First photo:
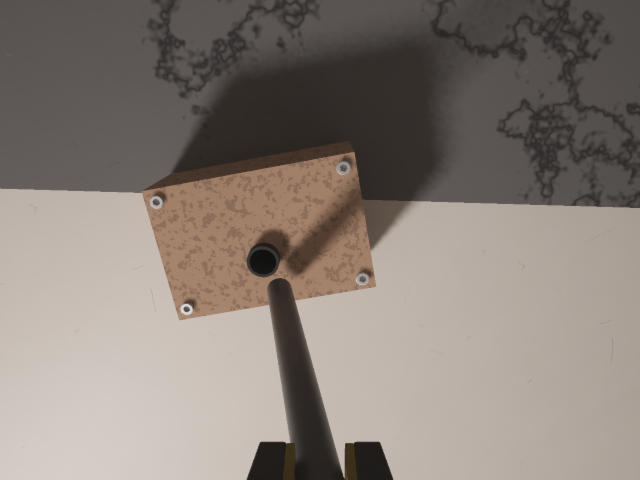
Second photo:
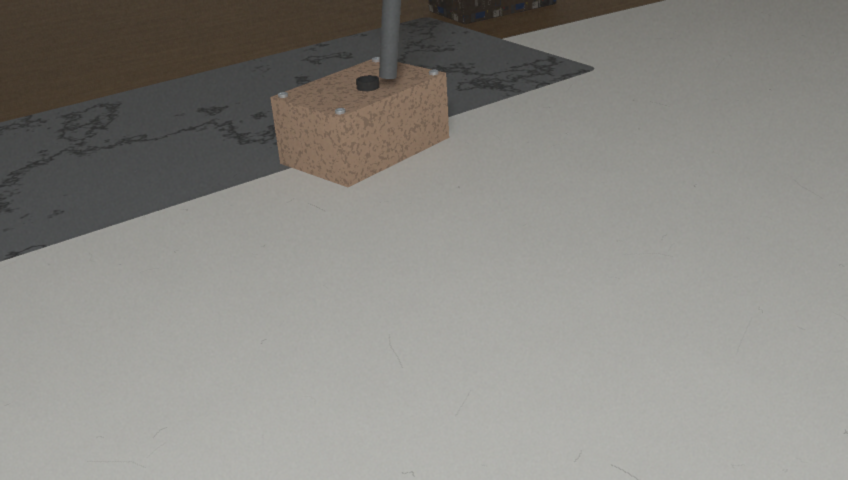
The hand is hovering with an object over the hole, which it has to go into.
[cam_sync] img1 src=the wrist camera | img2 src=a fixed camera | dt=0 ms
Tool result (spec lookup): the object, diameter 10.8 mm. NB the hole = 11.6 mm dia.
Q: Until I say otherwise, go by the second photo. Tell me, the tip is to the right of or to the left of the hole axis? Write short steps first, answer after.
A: Tip at (387, 76), hole at (367, 78)
Gap along the axis ≈ 2.3 mm
Pushed straight in, it lands at (388, 80)
Its miss has a component of 20.5 px to the right
Scale that way ≈ 1.65 px/mm
Offset = 20.5 / 1.65 = 12.4 mm
Final answer: right
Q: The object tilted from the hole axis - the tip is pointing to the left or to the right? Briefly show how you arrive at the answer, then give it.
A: Tip at (387, 76)
30 mm back along its center line: (390, 26)
If it were straight, that would be at (383, 27)
The difference has a component of 6.8 px to the right
At about 1.7 px/mm, that's 6.8 / 1.7 = 4.0 mm
Its tail end leans asin(4.0 / 30) = 8° that way, so its tip points to the left
Final answer: left
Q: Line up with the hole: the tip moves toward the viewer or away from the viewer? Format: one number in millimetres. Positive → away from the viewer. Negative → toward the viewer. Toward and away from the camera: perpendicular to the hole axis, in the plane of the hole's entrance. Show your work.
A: The second photo: tip at (387, 76), hole at (367, 78)
The first photo: tip at (279, 289), hole at (262, 262)
Let g be the gap along the axis, d the offset away from the second photo's camera, and s the offset to the right in the second photo
s ≈ 12.4 mm
In the second photo it looks 0.2 mm out along the axis: 0.95 g + 0.31 d = 0.2
In the first photo it looks 9.3 mm out along the axis: 0.35 g - 0.91 d + 0.24 s = 9.3
Solving: g = 2.2 mm, d = -6.1 mm
Final answer: 6.1
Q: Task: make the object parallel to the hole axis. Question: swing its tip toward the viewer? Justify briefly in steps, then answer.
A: If it were straight, the object would be seen about 72° from end-on
It's seen about 77° from end-on
Its tail end leans 77 - 72 = 5° away from the viewer, so its tip points toward the viewer
Final answer: no
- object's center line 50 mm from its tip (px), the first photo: (291, 345)
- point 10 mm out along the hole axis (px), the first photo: (260, 270)
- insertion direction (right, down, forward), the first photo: [0.00, -0.29, 0.96]
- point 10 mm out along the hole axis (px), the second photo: (365, 63)
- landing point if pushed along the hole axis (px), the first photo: (279, 287)
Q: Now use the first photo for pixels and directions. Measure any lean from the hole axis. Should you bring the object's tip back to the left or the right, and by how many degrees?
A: The right, 9°
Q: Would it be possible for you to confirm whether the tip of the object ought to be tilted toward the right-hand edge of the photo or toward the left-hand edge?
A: It ought to be tilted toward the right-hand edge.
